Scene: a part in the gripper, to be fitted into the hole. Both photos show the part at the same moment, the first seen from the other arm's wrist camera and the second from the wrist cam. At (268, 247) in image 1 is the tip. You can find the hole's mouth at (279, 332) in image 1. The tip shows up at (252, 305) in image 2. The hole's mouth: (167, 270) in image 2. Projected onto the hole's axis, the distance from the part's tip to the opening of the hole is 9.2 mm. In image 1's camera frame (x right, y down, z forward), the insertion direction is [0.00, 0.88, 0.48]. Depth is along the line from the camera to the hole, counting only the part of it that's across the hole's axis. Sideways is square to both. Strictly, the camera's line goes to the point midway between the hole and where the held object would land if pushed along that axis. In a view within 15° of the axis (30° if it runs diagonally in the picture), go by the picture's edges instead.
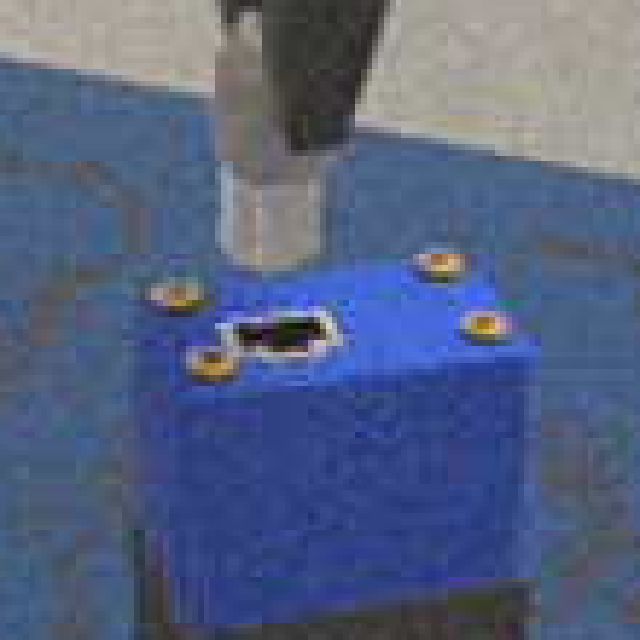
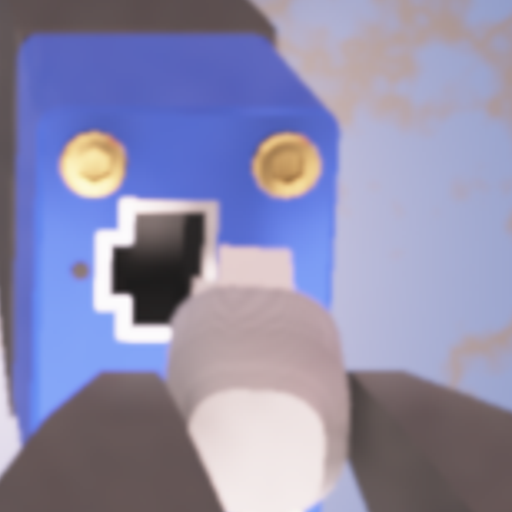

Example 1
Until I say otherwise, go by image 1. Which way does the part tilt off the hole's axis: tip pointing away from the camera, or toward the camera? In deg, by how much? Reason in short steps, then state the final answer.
If it were straight, the part would be seen about 63° from end-on
It's seen about 54° from end-on
Its rear end leans 63 - 54 = 9° toward the camera, so its tip points away from the camera
Answer: away, 9 degrees

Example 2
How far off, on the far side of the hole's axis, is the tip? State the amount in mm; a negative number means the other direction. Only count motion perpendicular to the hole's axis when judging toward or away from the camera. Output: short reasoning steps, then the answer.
Image 1: tip at (268, 247), hole at (279, 332)
Image 2: tip at (252, 305), hole at (167, 270)
Let g be the gap along the axis, d the offset away from image 1's camera, and s the offset to the right in image 1
s ≈ -1.5 mm
In image 1 it looks 11.3 mm out along the axis: 0.88 g + 0.48 d = 11.3
In image 2 it looks 6.2 mm across the axis (right is positive): 0.79 d - 0.61 s = 6.2
Solving: g = 9.2 mm, d = 6.7 mm
Answer: 6.7

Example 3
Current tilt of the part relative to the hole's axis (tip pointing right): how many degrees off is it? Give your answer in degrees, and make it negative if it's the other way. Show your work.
Tip at (268, 247)
10 mm back along its center line: (271, 185)
If it were straight, that would be at (267, 179)
The difference has a component of 4.0 px right
At about 7.74 px/mm, that's 4.0 / 7.74 = 0.5 mm
Its rear end leans asin(0.5 / 10) = 3° that way, so its tip points left
Answer: -3
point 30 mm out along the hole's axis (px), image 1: (280, 123)
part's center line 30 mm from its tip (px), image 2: (254, 437)
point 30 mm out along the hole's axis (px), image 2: (213, 387)
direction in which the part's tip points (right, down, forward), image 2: [0.16, -0.20, 0.97]
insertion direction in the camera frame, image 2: [0.00, -0.20, 0.98]
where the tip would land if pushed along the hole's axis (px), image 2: (236, 273)
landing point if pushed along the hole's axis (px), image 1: (268, 308)
